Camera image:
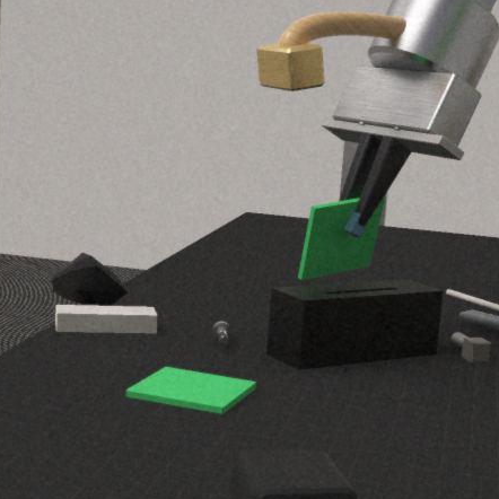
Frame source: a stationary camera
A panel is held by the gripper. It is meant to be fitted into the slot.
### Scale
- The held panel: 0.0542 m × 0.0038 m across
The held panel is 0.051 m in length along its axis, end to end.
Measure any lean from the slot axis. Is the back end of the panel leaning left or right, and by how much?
Right, 6°
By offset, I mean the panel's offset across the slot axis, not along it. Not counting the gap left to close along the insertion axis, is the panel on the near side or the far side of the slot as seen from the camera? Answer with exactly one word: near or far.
far
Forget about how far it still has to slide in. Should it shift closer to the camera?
Yes
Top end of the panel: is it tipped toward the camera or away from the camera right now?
toward
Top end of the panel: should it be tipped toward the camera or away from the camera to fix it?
away
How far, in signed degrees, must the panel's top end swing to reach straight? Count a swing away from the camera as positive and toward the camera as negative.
+19°
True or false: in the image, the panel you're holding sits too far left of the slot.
True
